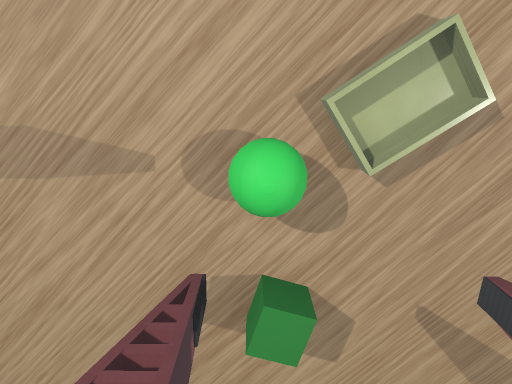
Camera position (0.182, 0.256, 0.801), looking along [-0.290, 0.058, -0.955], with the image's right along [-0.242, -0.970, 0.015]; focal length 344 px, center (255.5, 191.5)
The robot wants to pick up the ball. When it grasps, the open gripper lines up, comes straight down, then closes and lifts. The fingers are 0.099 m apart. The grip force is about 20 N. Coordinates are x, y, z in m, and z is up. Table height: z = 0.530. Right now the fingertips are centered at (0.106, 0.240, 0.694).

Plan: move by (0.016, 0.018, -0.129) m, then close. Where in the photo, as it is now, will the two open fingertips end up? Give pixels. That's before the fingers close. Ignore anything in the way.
(198, 171) and (338, 173)

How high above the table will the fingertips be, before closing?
0.035 m

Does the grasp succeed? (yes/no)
yes
